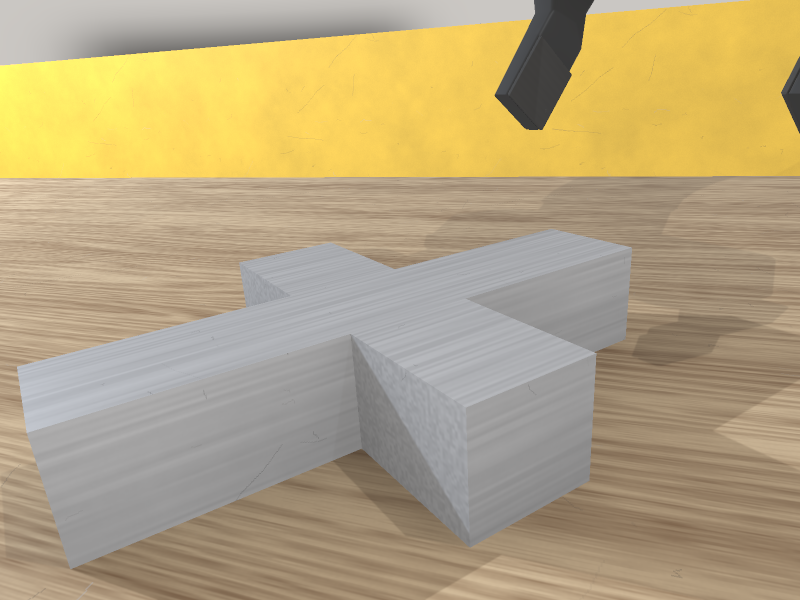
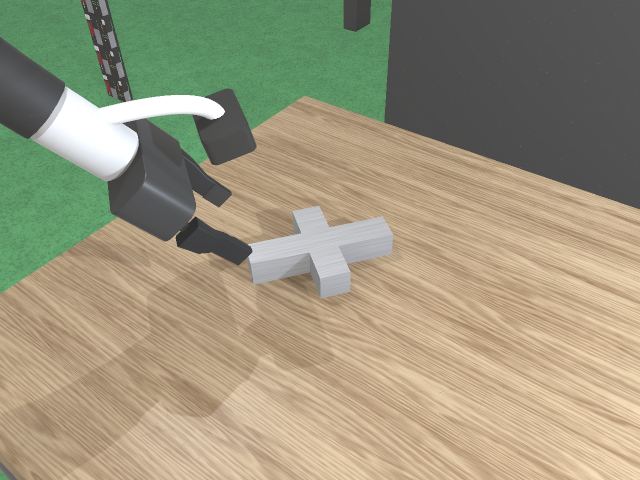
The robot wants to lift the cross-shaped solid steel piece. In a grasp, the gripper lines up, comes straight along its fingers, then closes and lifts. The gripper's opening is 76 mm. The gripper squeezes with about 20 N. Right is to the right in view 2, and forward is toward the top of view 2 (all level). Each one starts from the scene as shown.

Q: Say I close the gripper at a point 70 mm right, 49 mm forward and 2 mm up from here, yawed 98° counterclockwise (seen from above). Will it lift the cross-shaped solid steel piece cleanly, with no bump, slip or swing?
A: No.

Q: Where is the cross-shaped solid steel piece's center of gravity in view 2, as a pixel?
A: (319, 249)

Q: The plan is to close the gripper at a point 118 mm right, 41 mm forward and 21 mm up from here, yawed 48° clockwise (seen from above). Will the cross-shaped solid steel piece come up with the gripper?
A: No.

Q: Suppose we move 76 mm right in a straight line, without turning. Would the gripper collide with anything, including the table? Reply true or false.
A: false
